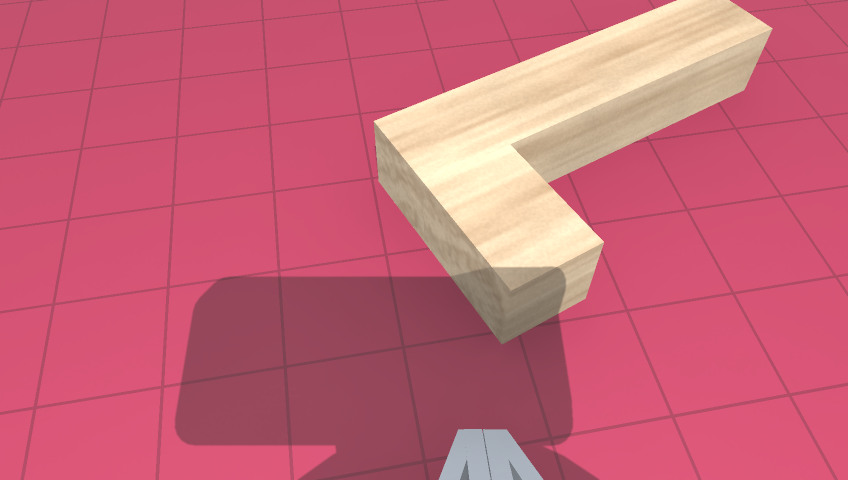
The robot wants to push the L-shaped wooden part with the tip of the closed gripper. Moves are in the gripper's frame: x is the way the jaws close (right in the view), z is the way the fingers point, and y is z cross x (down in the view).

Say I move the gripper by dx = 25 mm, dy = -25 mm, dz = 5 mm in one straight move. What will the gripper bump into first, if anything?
Nothing

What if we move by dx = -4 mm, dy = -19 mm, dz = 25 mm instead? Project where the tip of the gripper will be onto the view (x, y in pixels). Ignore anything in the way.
(455, 314)
